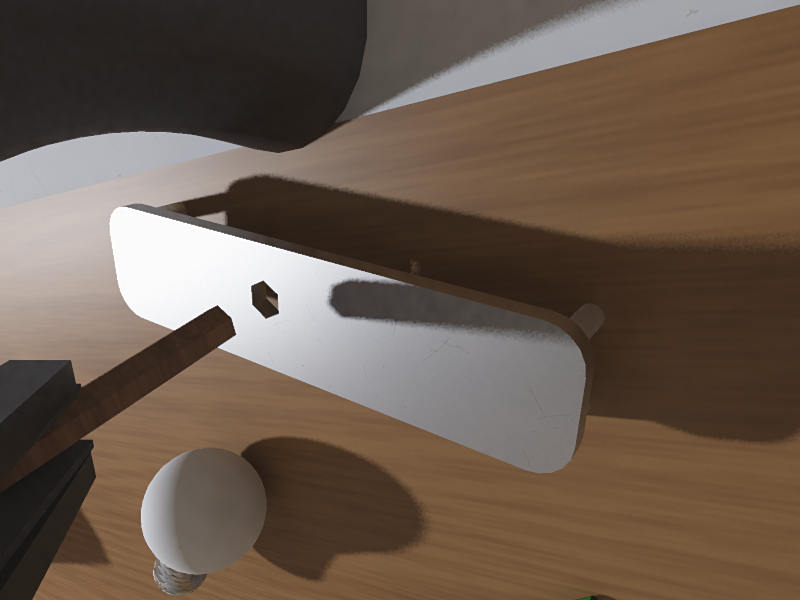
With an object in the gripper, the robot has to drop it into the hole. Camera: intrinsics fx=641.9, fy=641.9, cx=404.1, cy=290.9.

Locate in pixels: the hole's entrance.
(264, 299)
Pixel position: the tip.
(222, 321)
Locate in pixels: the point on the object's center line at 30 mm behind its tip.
(88, 407)
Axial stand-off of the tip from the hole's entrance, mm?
13 mm
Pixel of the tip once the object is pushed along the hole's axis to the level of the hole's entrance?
(266, 301)
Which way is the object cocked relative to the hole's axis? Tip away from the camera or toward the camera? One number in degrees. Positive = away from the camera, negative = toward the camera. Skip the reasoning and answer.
-8
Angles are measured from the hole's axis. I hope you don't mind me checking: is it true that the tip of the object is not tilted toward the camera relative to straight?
No
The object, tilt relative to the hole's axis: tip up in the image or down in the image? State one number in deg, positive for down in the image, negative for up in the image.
-7
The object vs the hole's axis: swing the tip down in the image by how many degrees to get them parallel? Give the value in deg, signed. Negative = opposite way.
7
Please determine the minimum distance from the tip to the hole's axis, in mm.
1 mm
